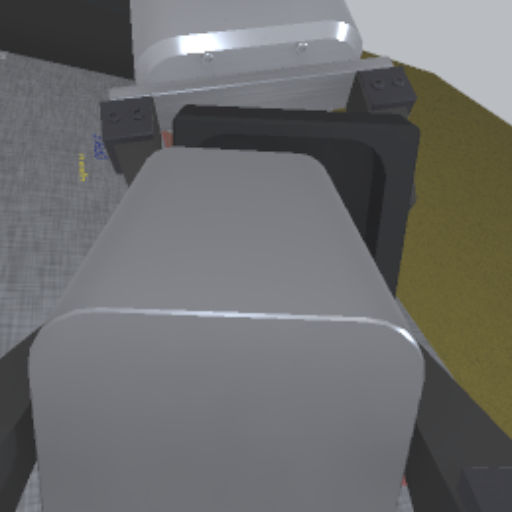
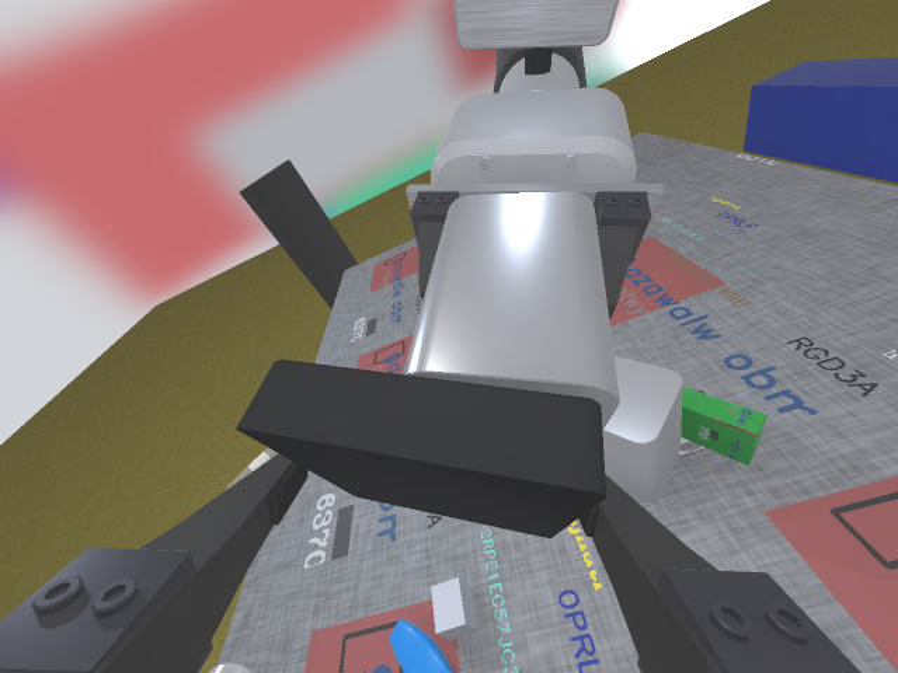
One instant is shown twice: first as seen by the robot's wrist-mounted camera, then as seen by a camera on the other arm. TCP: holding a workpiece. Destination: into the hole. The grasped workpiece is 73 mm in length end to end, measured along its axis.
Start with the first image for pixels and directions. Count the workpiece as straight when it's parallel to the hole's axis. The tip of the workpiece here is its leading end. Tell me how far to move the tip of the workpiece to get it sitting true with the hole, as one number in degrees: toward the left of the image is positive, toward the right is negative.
-2°
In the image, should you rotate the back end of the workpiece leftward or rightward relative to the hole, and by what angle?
Leftward, 2°
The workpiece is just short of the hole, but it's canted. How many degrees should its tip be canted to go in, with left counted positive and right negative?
-2°
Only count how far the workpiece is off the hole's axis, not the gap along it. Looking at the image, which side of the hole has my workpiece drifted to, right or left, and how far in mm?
Left, 14.8 mm
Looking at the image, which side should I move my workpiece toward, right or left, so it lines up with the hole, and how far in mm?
Right, 14.8 mm
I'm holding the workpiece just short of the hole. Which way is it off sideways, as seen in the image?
Left.
